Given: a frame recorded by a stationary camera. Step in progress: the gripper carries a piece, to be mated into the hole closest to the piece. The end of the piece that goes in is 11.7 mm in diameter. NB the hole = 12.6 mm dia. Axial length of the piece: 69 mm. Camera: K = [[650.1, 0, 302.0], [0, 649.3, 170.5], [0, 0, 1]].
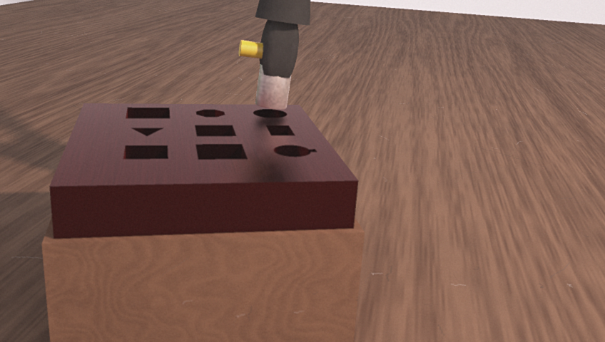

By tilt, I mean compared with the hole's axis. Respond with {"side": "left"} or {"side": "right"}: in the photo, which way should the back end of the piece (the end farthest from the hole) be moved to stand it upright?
{"side": "left"}

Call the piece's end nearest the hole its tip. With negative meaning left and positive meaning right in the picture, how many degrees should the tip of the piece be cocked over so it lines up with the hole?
5°

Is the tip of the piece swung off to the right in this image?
No.

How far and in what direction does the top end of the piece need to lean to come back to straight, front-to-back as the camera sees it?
5° toward the camera

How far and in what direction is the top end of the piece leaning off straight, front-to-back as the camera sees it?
5° away from the camera

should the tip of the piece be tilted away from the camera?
yes
